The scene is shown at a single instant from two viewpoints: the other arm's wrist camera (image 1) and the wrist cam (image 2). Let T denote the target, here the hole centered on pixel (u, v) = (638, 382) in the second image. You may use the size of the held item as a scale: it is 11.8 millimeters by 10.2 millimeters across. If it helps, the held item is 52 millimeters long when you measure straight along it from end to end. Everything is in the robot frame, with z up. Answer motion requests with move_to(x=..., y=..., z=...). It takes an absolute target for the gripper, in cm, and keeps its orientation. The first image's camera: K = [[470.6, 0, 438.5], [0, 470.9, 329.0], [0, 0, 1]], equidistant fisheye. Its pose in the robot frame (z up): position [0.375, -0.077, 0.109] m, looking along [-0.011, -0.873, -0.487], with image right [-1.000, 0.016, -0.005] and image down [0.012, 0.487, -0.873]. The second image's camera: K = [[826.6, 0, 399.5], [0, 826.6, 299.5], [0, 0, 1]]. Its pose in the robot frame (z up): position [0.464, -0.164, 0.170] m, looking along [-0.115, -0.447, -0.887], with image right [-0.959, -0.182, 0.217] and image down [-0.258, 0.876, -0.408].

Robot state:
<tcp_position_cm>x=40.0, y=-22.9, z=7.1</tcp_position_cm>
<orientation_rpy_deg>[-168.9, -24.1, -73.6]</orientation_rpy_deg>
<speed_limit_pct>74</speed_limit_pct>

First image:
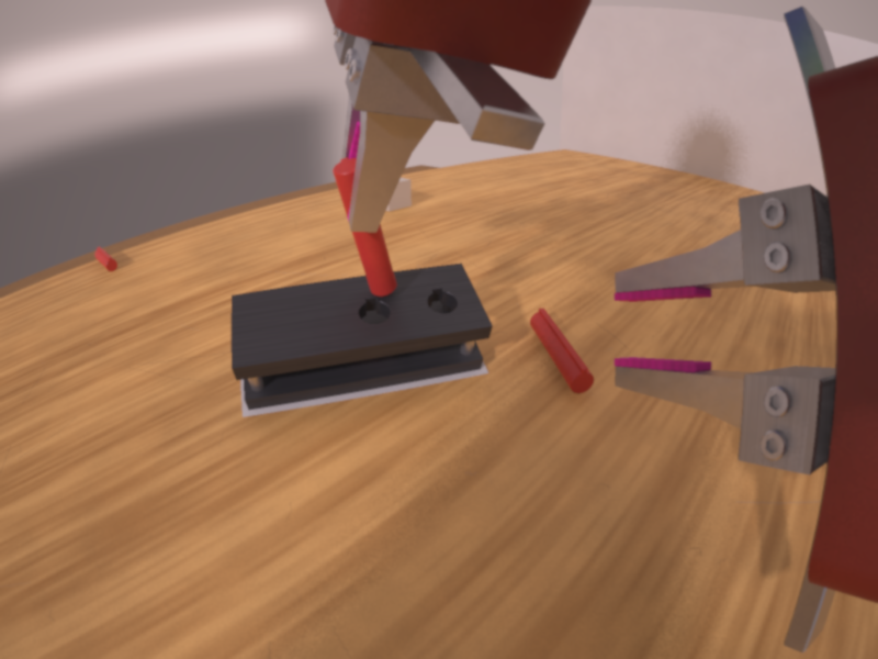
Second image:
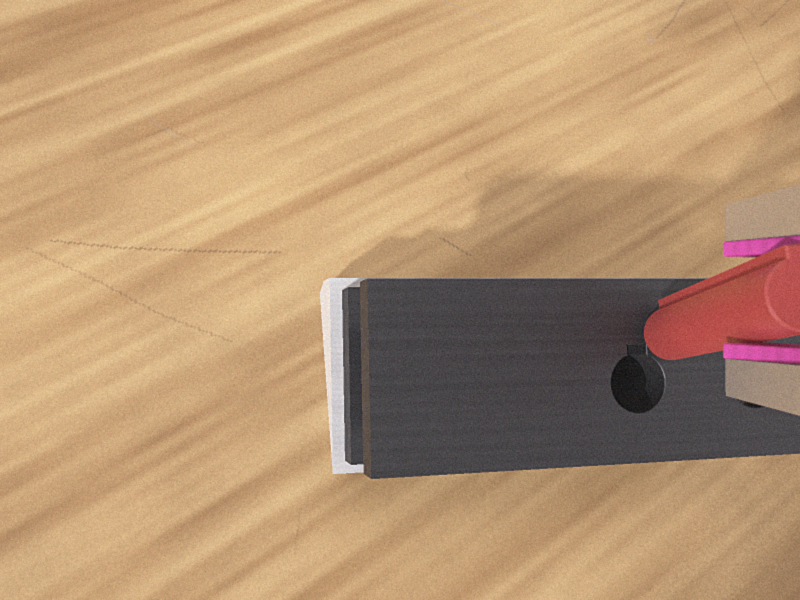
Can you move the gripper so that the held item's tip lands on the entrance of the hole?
move_to(x=40.3, y=-22.0, z=6.5)
